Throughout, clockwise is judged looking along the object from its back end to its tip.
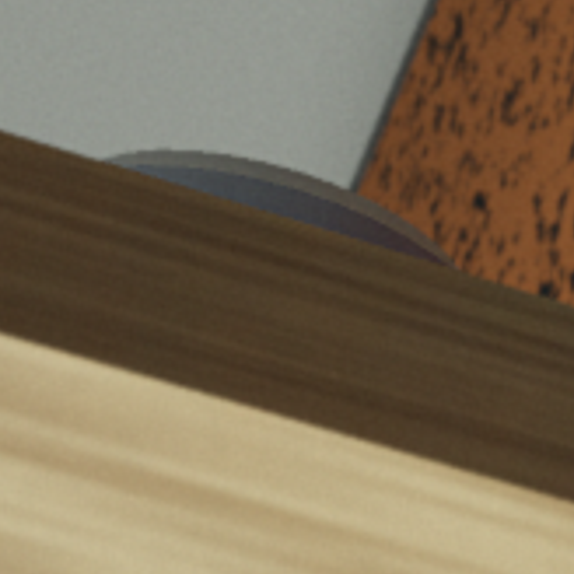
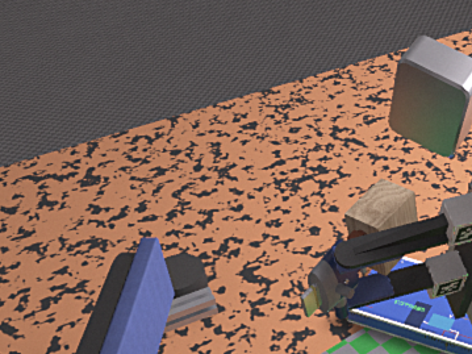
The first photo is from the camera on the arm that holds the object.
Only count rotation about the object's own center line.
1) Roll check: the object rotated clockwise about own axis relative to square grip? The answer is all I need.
Yes
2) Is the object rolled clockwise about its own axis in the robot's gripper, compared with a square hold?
Yes
